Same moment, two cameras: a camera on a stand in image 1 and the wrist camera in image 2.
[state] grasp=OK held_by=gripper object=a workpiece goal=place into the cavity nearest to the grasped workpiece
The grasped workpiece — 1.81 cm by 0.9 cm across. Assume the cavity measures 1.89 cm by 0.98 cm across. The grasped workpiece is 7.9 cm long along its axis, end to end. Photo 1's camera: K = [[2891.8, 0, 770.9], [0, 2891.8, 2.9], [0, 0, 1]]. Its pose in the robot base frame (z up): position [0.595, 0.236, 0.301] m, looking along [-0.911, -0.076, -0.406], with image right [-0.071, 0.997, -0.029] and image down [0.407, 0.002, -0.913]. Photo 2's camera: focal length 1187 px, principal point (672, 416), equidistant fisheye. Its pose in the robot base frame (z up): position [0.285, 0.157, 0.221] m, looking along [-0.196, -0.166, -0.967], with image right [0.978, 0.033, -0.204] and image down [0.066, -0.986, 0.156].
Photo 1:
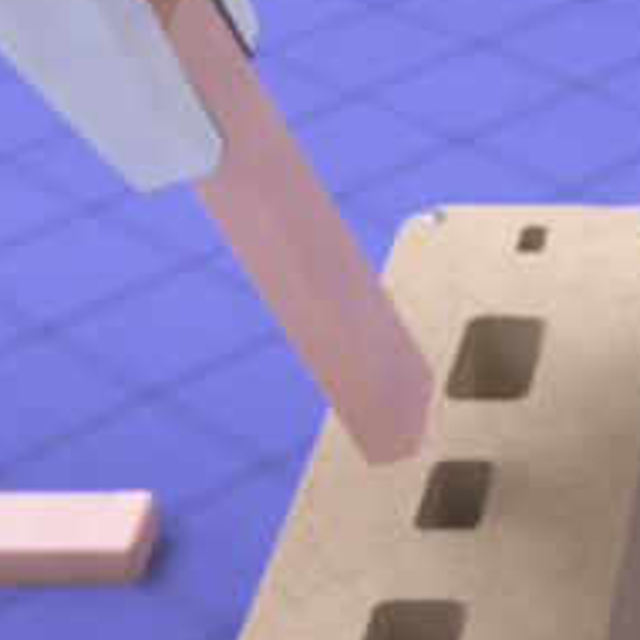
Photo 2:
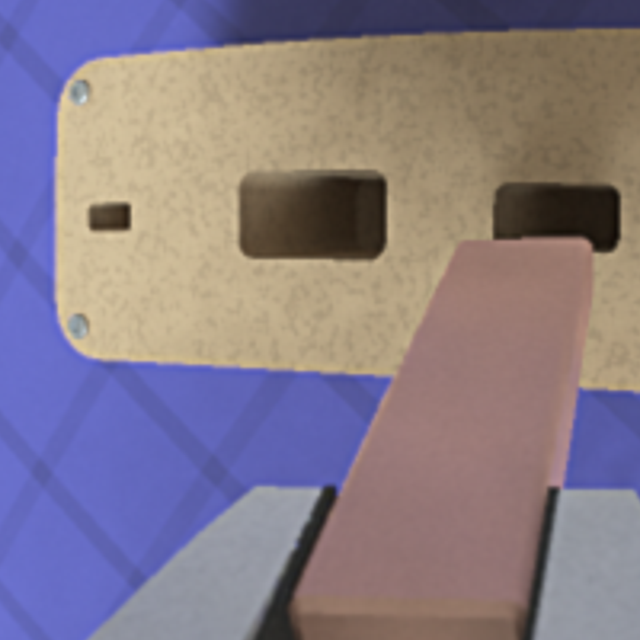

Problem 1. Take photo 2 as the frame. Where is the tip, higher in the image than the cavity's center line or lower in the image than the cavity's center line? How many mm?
lower, 7 mm
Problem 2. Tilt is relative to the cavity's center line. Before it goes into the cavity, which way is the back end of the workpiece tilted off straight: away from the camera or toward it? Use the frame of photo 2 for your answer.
The back end is tilted 11° toward the camera.
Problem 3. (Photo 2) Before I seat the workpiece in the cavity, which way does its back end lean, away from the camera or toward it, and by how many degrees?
Toward the camera, by 11 degrees.
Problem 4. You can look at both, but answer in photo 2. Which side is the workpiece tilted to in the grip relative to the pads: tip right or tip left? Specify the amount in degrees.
0°
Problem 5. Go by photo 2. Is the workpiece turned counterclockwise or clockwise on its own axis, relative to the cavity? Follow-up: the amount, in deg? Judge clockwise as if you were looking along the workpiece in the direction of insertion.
0°
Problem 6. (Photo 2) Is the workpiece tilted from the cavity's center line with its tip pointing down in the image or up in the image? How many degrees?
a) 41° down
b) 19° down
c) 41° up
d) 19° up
d
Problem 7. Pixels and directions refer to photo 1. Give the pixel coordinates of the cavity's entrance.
(455, 494)
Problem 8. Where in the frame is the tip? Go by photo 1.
(403, 421)
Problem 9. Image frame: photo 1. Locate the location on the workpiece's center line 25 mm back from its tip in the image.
(330, 301)
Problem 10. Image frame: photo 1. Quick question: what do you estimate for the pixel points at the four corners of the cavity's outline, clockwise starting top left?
(434, 459), (497, 460), (477, 531), (411, 530)
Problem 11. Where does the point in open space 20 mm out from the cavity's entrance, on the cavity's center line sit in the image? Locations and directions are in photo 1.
(445, 379)
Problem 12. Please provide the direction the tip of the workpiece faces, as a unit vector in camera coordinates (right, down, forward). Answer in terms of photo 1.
[0.35, 0.77, 0.54]
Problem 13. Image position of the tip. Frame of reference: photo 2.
(525, 268)
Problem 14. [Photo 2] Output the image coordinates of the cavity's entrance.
(555, 217)
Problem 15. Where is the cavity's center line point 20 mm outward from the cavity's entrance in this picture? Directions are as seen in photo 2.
(508, 216)
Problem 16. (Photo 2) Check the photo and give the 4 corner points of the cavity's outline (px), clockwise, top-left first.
(494, 182), (621, 184), (619, 254), (492, 250)
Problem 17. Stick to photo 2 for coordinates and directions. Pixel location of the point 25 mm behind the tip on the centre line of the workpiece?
(500, 347)
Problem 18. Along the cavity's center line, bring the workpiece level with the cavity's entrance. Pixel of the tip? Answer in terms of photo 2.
(553, 265)
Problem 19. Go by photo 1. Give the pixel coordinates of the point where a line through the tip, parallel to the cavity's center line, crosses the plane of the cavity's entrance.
(410, 493)
